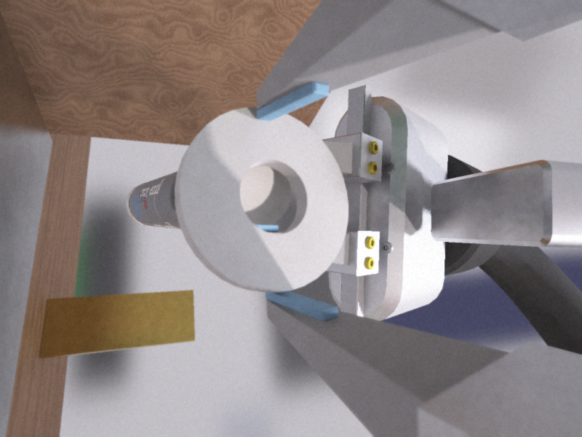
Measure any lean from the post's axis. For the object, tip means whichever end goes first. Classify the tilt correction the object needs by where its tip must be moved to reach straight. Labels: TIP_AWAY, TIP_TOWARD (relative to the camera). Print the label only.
TIP_TOWARD
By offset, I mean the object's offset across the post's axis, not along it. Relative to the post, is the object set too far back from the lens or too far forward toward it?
Too far forward toward the lens, 2 mm.
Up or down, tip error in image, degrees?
Down 11°
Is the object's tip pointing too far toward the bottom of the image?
Yes
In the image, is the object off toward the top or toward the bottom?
Bottom
